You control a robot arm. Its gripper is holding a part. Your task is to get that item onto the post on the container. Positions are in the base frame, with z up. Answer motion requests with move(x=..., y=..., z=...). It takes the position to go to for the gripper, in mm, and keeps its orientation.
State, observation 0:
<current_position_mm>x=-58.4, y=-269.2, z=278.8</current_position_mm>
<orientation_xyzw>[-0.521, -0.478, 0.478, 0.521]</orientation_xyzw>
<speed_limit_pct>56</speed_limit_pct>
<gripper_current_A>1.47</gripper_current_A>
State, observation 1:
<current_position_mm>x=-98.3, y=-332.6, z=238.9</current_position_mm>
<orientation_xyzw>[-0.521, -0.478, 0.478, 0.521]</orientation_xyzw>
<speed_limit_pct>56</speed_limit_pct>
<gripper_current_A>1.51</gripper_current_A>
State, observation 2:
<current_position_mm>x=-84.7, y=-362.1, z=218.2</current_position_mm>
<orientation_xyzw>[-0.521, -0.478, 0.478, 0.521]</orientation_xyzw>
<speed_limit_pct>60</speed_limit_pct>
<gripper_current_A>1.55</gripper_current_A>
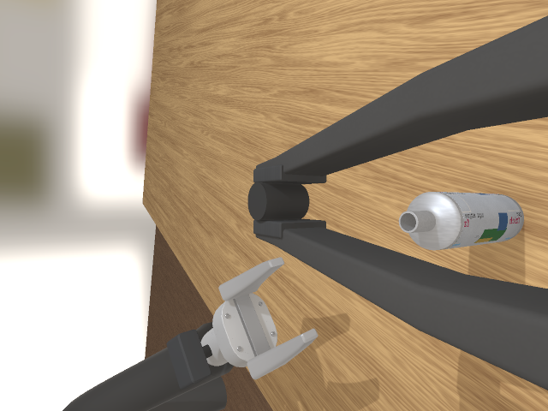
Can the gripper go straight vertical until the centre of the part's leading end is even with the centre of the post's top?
move(x=-84.7, y=-362.1, z=148.6)
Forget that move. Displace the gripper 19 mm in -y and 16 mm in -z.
move(x=-84.7, y=-381.1, z=202.2)
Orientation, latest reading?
[-0.521, -0.478, 0.478, 0.521]
